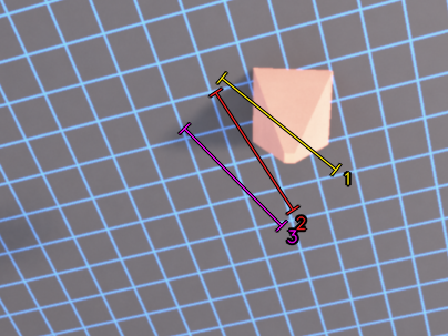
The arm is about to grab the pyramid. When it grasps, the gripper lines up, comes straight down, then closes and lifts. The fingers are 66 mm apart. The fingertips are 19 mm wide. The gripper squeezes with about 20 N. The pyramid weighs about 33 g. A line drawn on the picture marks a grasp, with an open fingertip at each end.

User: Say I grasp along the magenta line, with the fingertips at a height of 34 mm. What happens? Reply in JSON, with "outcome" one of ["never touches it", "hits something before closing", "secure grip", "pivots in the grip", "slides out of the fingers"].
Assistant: {"outcome": "never touches it"}
